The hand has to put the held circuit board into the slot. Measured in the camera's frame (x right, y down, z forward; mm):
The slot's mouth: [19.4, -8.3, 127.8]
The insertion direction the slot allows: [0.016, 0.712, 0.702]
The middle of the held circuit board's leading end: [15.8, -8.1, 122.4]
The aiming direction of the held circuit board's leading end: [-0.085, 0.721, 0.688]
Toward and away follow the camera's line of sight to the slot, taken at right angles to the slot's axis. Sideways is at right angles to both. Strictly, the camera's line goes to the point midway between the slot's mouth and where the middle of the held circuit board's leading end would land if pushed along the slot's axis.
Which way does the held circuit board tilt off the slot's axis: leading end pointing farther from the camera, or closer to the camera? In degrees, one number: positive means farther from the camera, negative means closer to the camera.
-2

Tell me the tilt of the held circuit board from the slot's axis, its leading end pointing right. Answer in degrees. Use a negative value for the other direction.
-6

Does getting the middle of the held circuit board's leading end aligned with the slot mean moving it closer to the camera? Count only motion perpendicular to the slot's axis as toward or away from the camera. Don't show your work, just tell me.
No

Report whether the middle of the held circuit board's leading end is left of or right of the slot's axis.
Left
